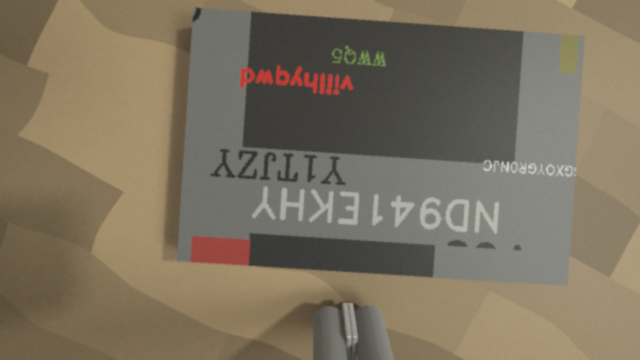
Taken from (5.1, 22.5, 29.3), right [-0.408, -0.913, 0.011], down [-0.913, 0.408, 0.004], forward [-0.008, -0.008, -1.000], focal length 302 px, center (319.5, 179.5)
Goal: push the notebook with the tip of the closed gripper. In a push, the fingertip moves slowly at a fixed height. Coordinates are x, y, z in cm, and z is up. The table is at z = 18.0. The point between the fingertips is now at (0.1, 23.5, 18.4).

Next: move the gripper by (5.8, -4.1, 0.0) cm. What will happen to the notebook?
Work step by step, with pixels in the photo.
The push goes from (347, 316) to (385, 122).
In the photo, it goes mostly up.
The center of mass is at (378, 149).
The push's line passes through the center of mass.
Pushing up, through the center of mass, slides it with almost no turn.
Answer: It slides along with almost no turn.

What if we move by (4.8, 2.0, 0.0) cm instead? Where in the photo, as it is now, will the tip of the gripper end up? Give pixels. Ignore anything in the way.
(242, 216)
